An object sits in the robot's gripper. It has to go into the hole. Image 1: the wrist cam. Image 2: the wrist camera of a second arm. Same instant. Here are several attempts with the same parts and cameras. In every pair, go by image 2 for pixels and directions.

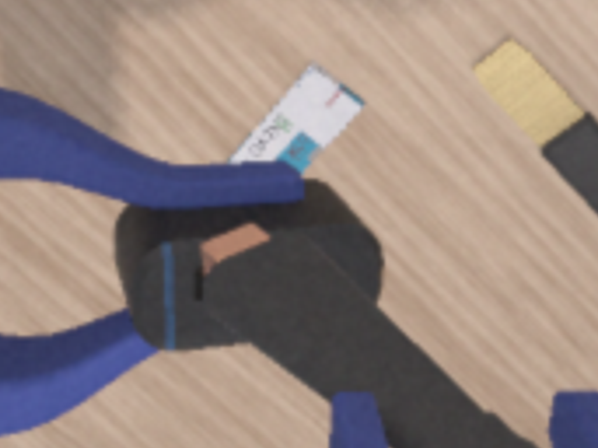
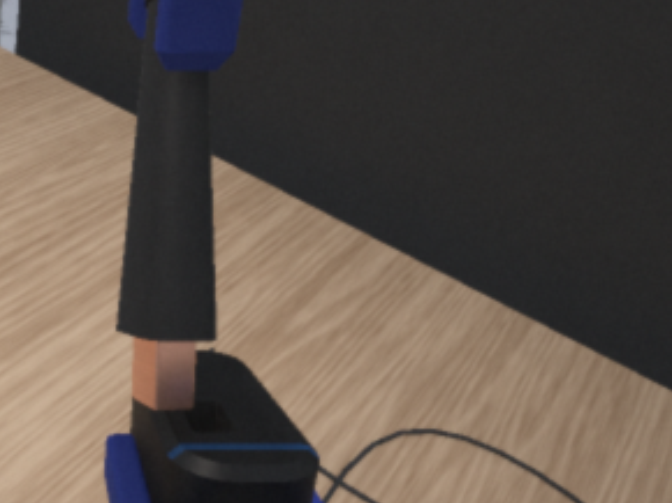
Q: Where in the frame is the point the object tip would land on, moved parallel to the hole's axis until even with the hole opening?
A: (160, 414)

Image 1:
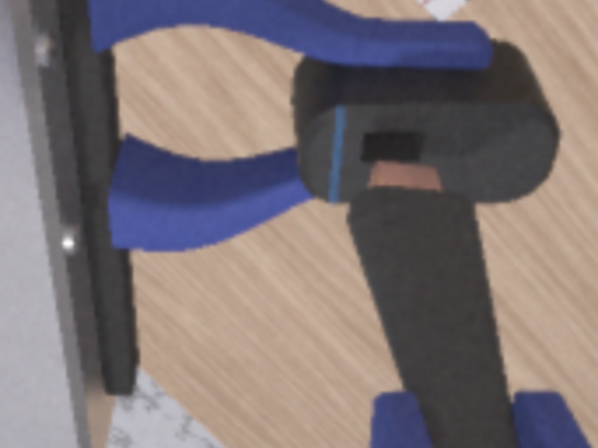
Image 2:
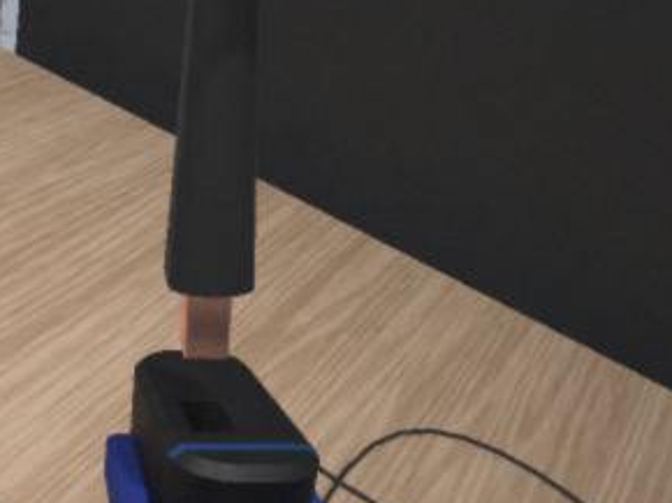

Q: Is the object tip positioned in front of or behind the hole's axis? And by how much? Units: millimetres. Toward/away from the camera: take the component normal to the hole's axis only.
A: in front, 0.8 mm

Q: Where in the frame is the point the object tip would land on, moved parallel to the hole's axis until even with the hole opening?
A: (194, 417)
